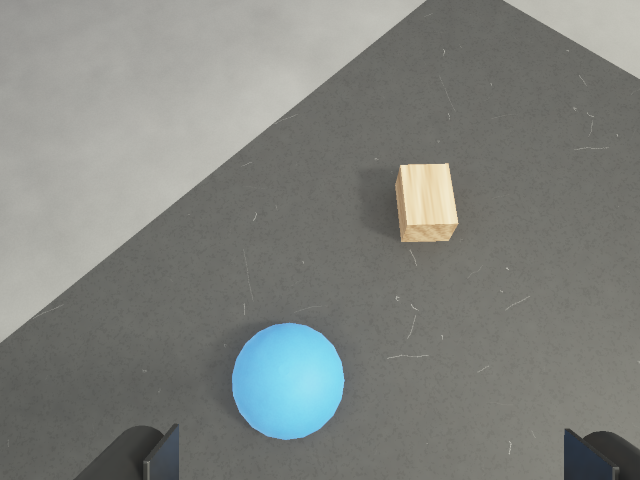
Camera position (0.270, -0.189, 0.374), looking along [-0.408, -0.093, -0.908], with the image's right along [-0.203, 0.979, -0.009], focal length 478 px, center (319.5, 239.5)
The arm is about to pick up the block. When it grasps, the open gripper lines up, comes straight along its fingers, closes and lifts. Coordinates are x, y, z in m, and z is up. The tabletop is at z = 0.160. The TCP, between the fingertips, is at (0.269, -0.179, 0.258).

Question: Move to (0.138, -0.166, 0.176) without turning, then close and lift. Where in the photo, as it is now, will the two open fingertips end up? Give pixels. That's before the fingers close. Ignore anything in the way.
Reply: (337, 176) and (512, 177)

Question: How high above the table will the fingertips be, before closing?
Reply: 0.016 m

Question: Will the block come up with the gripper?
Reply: Yes

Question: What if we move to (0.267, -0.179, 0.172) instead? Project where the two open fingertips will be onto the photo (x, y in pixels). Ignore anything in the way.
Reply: (242, 455) and (461, 458)

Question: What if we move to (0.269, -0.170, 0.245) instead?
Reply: (227, 468) and (574, 472)

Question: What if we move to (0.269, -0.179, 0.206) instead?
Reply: (224, 460) and (489, 463)

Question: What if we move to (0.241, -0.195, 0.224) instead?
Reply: (188, 353) and (459, 356)

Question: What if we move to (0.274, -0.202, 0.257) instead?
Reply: (73, 463) and (453, 468)
